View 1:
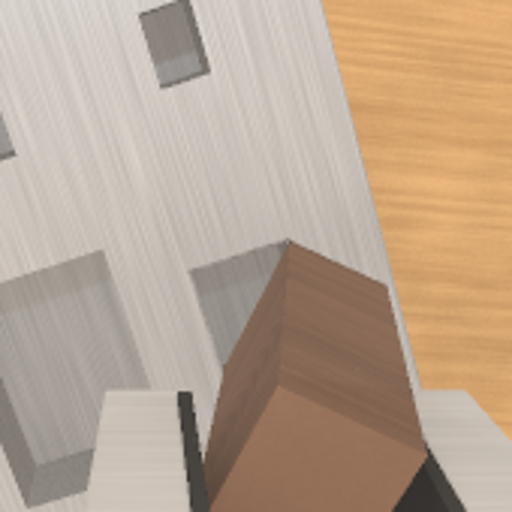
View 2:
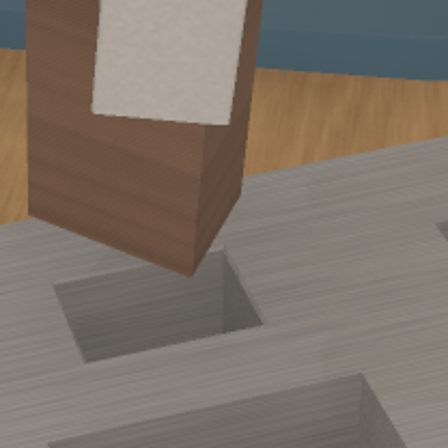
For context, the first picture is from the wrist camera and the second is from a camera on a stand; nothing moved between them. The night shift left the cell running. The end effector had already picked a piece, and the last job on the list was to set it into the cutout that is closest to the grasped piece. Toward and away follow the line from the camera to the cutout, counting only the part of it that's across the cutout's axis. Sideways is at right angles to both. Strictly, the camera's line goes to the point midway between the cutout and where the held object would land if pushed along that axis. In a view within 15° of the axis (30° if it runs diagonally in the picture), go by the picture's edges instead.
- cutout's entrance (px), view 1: [259, 322]
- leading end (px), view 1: [303, 327]
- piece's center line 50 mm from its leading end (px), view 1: [299, 464]
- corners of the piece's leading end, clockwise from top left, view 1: [290, 240], [387, 285], [315, 409], [224, 367]
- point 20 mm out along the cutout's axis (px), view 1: [276, 355]
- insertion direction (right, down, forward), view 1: [0.00, -0.28, 0.96]
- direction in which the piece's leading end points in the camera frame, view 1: [0.19, -0.35, 0.92]
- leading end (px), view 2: [135, 205]
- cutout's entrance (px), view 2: [157, 301]
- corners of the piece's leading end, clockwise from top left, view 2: [83, 137], [240, 195], [191, 278], [28, 215]
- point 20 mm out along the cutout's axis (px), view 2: [153, 193]
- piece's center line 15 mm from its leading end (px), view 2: [138, 133]
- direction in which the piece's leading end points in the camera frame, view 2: [-0.01, 0.72, 0.70]
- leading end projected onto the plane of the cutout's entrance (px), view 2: [138, 278]
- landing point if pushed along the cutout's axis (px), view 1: [289, 307]
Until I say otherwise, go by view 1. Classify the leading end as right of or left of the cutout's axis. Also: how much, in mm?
right, 6 mm
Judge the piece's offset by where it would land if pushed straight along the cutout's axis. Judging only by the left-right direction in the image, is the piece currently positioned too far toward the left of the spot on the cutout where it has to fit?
No
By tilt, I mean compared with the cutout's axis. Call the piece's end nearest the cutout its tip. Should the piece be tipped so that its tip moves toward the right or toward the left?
Its tip should move toward the left.
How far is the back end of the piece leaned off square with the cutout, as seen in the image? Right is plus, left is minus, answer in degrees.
-11°
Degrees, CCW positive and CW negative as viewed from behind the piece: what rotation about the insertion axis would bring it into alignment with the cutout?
42°
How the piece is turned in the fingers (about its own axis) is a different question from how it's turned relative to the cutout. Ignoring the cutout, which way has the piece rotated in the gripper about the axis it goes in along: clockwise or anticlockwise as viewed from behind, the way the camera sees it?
clockwise
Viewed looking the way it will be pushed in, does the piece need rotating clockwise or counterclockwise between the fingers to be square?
counterclockwise
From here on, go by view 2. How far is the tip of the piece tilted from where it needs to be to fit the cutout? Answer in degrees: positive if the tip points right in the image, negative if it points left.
-4°
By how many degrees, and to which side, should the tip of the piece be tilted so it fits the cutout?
4° to the right
